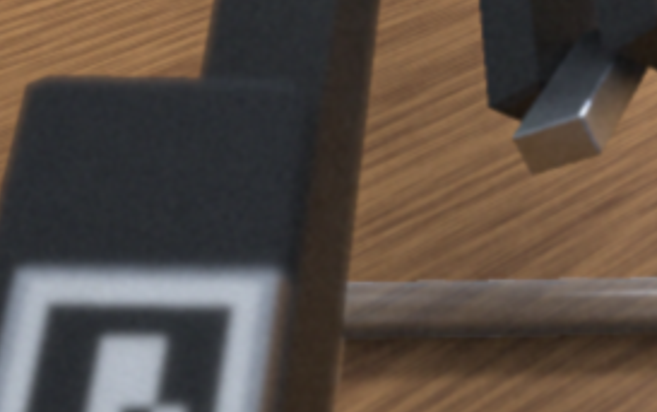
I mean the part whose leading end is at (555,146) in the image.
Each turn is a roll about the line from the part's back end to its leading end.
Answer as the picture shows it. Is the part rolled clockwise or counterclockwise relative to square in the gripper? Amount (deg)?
9° clockwise
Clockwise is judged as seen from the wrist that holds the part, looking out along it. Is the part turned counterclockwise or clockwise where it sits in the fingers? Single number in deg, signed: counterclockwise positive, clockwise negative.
9
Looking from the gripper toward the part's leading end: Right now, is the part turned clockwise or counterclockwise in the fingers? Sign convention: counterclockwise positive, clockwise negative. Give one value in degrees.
9
